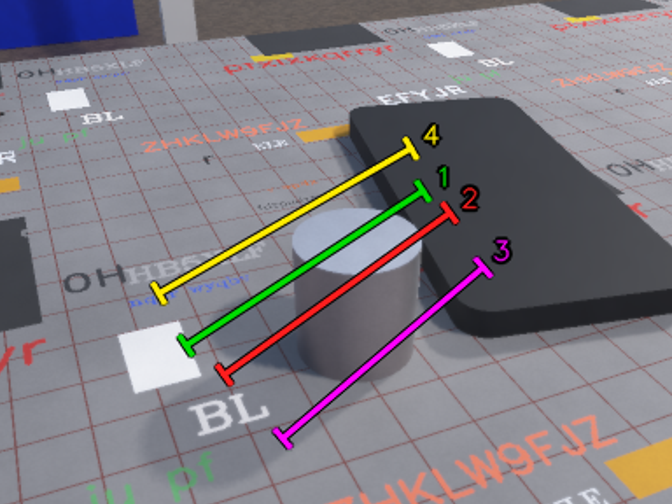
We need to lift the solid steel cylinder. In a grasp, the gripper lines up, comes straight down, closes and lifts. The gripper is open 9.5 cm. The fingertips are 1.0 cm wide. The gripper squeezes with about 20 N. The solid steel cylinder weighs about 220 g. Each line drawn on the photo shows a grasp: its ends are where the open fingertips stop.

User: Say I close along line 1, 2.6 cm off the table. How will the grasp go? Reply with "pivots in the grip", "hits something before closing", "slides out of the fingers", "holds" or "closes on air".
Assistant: holds
